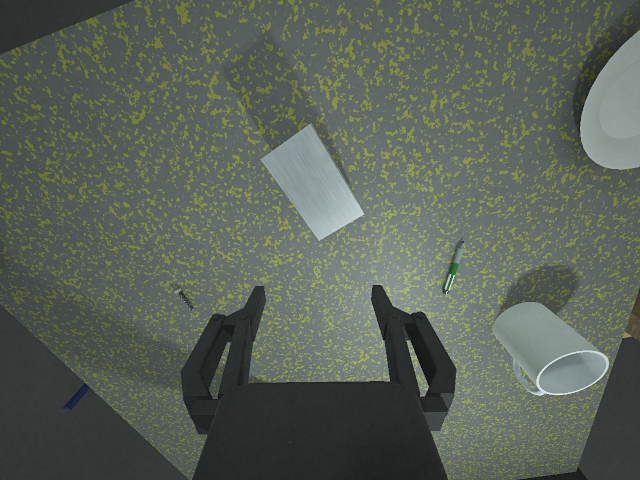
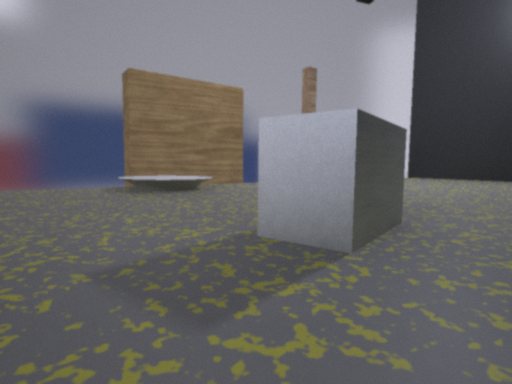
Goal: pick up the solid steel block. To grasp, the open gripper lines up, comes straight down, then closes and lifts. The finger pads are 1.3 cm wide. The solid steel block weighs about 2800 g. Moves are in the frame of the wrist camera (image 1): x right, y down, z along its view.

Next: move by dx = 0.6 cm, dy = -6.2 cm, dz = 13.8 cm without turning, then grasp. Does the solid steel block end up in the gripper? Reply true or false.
false
